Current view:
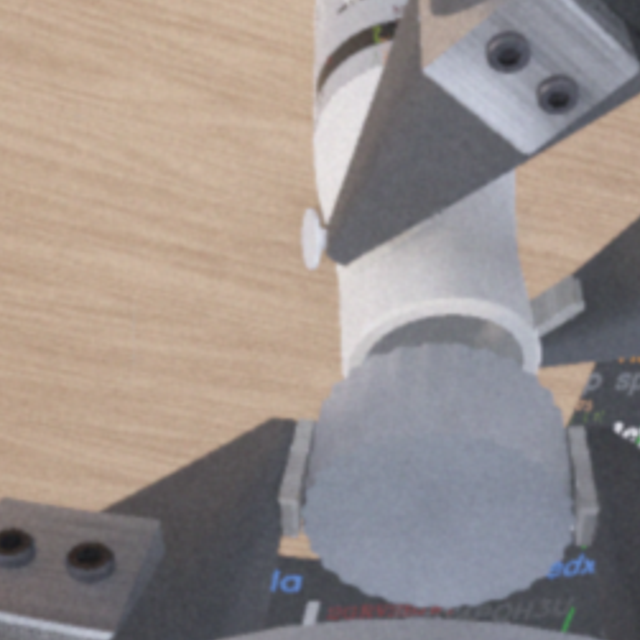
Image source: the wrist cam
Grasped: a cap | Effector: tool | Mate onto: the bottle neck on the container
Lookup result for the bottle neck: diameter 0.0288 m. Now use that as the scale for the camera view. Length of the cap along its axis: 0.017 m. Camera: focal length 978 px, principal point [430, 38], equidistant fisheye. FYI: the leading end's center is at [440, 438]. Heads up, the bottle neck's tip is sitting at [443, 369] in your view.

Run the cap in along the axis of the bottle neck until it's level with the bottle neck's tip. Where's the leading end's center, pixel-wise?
[433, 381]
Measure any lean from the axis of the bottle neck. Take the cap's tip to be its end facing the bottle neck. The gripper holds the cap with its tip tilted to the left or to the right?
The tip is tilted to the right.
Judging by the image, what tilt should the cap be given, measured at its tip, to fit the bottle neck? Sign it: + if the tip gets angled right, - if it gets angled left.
-6°
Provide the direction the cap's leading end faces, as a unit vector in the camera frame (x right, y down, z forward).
[0.03, -0.34, 0.94]
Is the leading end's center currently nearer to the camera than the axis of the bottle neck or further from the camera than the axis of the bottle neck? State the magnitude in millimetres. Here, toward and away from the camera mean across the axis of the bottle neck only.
2.3 mm further
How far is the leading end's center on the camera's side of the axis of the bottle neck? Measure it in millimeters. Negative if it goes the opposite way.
-2.3
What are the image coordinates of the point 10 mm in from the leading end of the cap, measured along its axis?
[439, 489]
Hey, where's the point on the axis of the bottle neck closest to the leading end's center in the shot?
[451, 427]
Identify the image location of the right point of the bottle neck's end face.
[537, 355]
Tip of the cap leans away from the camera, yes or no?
Yes
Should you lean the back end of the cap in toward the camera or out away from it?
away
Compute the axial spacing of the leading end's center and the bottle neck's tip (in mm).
10.7
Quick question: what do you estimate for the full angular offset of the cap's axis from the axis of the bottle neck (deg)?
13
